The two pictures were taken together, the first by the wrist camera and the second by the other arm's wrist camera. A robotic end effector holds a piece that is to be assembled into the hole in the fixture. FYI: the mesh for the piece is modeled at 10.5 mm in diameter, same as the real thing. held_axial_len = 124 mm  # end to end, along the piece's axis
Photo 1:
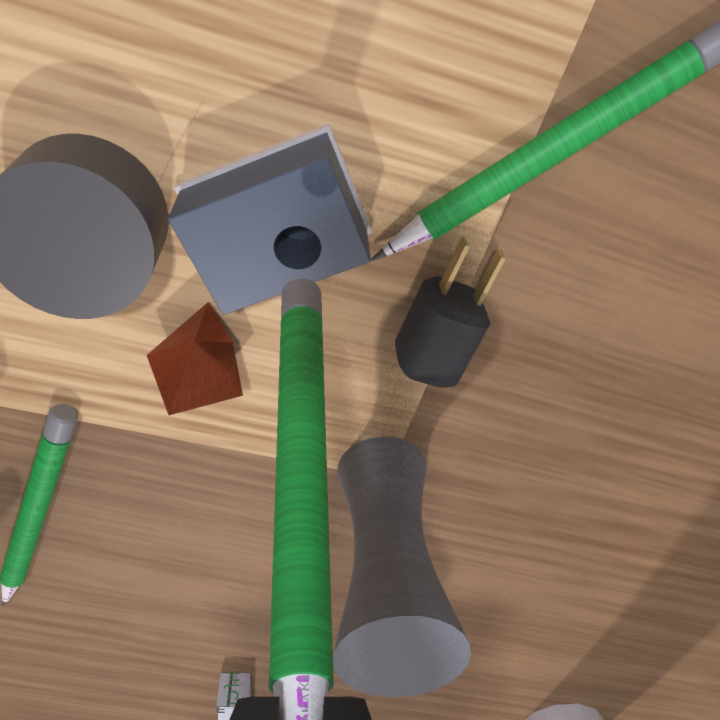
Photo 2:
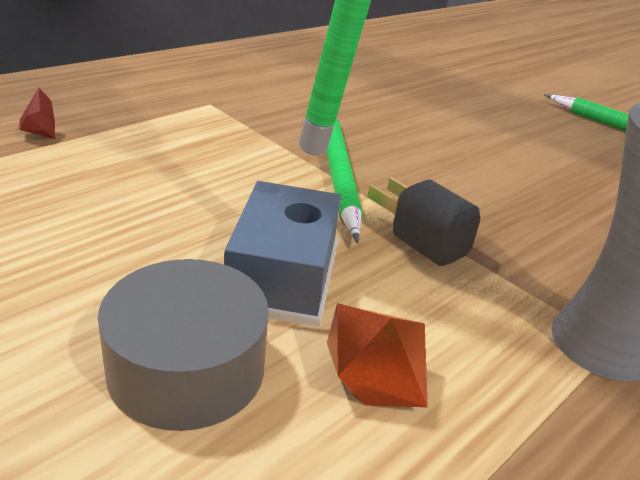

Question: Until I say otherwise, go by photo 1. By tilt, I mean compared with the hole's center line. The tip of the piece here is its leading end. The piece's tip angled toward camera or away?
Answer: toward

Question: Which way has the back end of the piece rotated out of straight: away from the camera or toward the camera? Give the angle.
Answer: Away from the camera, 9°

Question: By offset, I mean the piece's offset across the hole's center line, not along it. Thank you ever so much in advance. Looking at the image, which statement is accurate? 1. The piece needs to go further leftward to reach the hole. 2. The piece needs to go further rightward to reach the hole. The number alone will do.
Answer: 1

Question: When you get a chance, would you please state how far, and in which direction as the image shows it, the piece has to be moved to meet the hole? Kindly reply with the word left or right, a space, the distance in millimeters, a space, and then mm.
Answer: left 1.7 mm
